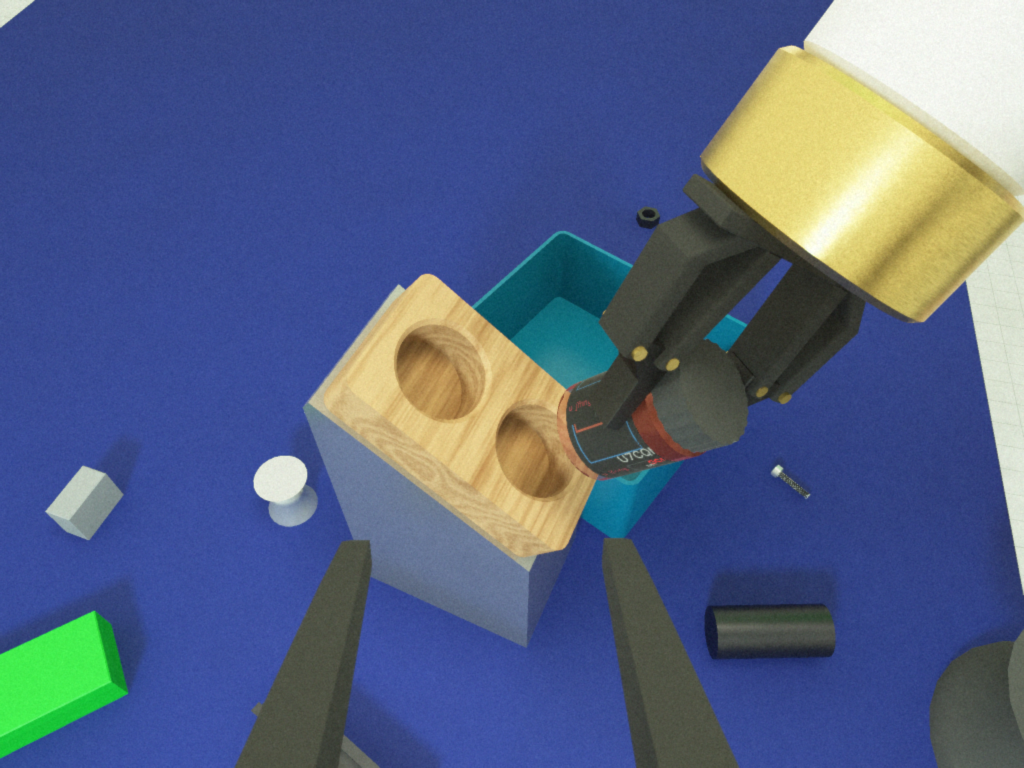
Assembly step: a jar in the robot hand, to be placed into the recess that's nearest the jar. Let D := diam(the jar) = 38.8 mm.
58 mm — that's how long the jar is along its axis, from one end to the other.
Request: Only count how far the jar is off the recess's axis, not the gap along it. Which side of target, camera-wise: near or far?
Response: Far.
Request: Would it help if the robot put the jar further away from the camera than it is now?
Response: No
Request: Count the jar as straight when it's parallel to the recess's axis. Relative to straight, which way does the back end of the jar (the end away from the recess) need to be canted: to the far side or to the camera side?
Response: Camera side
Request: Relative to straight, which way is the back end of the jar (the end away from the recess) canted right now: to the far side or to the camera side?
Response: Far side
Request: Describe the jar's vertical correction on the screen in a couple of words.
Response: Move it up
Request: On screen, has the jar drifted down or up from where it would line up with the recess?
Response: Down
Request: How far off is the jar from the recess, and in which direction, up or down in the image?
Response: 1 mm down
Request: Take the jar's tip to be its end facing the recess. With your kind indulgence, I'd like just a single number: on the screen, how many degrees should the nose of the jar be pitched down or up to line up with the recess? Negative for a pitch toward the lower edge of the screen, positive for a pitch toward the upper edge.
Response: -2°
